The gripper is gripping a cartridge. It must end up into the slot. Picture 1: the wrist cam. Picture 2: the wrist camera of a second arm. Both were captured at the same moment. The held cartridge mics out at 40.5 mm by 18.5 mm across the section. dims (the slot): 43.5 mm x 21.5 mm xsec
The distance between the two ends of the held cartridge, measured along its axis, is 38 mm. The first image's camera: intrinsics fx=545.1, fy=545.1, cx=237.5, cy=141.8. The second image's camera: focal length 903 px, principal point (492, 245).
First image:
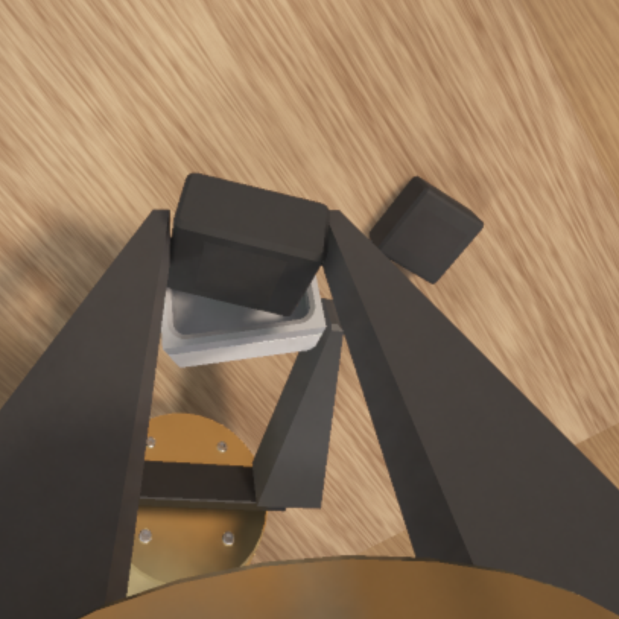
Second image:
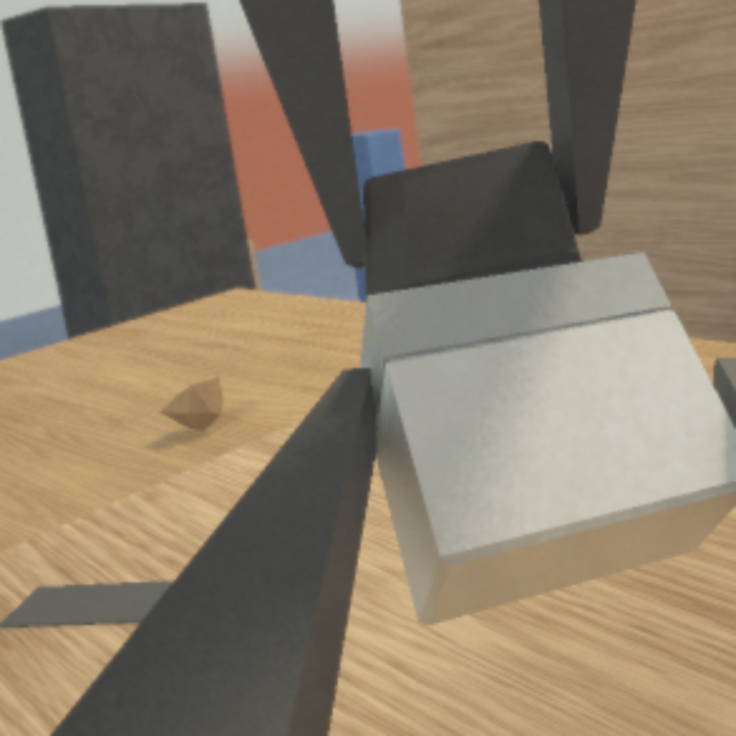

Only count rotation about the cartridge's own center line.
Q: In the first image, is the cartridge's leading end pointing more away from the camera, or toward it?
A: away
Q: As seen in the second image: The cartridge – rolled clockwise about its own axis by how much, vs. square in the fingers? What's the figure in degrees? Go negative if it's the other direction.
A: -11.4
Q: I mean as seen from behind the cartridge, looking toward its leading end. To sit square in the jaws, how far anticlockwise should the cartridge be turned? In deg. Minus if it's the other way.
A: +11.4
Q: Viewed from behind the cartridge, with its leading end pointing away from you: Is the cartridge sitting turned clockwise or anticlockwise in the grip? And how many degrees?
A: clockwise, 11.4°
